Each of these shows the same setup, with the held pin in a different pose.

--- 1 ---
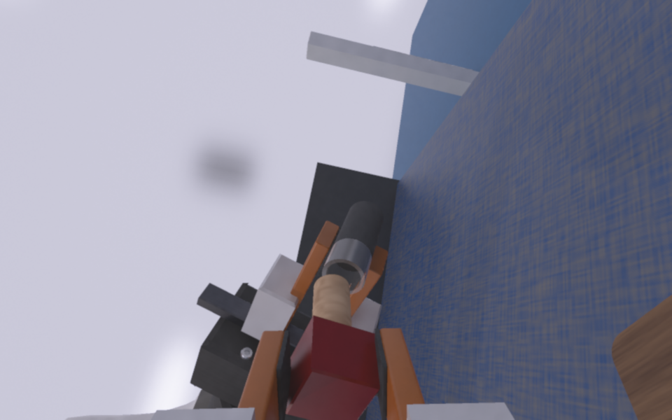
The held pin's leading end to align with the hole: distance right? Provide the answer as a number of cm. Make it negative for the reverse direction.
0.20
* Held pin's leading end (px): (331, 288)
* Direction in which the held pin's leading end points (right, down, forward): [-0.01, -0.50, 0.87]

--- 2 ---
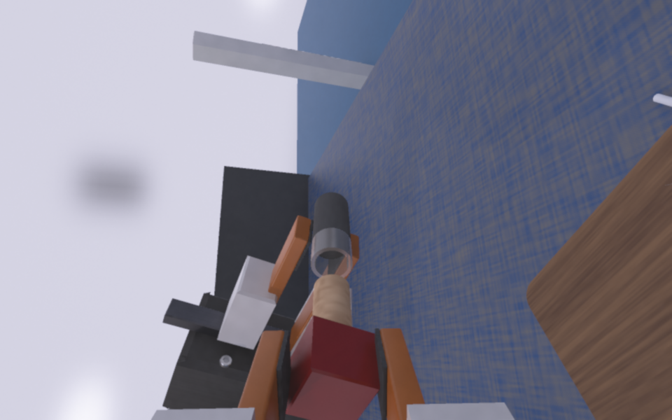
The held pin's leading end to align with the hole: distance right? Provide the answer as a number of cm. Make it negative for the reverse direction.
0.00
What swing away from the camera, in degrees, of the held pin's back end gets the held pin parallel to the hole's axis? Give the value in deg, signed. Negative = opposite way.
0
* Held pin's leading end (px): (331, 288)
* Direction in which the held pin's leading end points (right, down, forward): [-0.01, -0.50, 0.87]

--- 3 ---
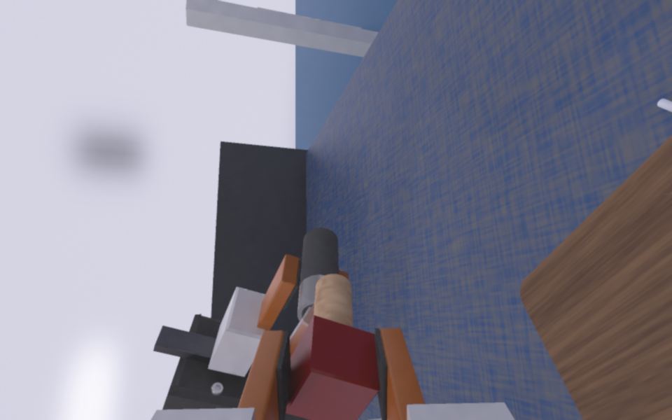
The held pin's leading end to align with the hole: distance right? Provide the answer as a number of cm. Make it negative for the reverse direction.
-0.44
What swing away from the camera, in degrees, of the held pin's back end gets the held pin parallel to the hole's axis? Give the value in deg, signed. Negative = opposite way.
4
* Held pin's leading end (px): (333, 287)
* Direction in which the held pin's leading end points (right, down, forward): [0.01, -0.51, 0.86]

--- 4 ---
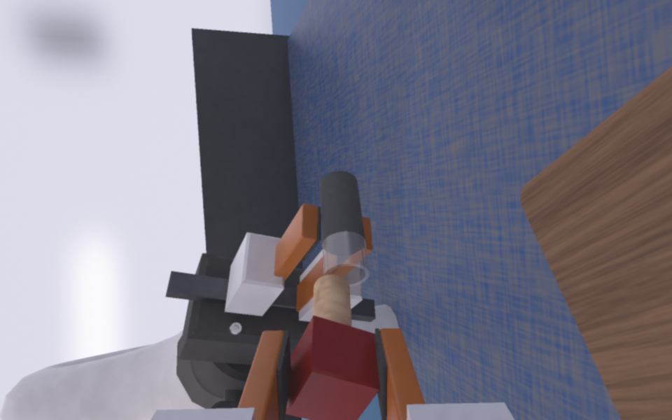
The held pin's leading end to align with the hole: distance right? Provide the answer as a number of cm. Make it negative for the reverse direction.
0.46
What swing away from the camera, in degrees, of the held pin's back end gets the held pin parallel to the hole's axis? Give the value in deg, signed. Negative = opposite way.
20
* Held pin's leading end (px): (331, 288)
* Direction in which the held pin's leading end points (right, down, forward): [-0.01, -0.50, 0.87]

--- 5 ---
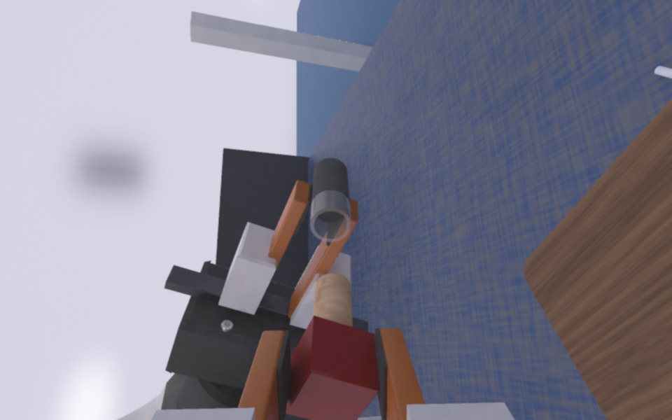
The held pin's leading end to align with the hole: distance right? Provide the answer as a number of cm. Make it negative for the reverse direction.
-0.06
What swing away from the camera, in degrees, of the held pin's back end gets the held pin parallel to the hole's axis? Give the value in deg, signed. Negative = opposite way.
1
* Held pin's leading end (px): (333, 287)
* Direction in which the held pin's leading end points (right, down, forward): [0.00, -0.51, 0.86]

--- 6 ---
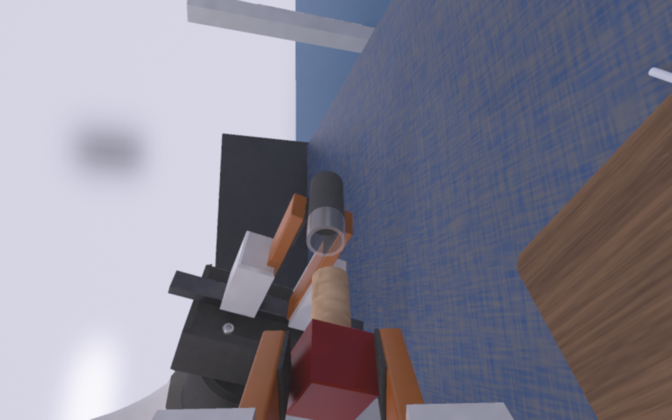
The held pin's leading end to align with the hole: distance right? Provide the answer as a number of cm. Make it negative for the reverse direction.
-0.14
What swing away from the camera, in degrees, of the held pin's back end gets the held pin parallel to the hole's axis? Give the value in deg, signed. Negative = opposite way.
-4
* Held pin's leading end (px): (330, 278)
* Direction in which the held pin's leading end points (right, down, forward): [-0.02, -0.62, 0.78]

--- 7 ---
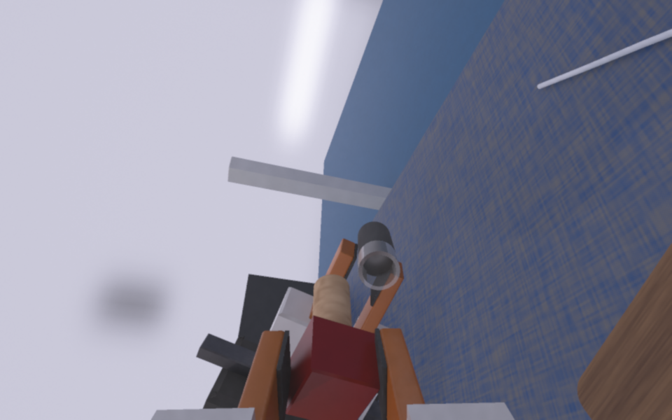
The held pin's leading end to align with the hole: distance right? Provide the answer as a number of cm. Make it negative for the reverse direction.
1.43
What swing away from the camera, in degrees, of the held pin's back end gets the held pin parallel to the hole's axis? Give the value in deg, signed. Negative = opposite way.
-17
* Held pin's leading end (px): (331, 288)
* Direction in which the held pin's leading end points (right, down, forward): [-0.01, -0.50, 0.87]

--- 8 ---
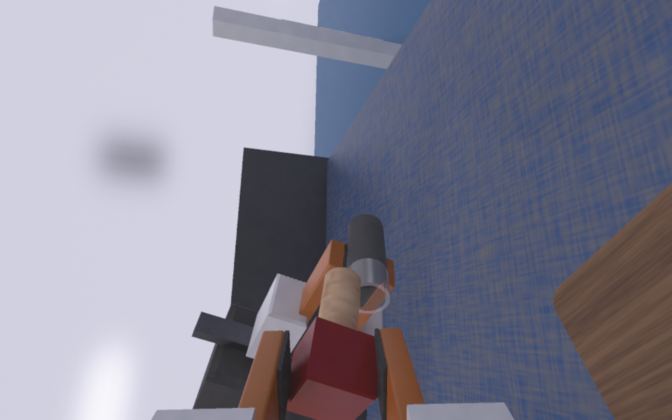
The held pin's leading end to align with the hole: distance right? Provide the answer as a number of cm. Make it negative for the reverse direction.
0.75
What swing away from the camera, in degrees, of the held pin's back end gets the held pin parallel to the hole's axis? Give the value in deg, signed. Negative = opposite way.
-4
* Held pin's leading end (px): (342, 280)
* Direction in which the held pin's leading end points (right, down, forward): [0.10, -0.61, 0.79]
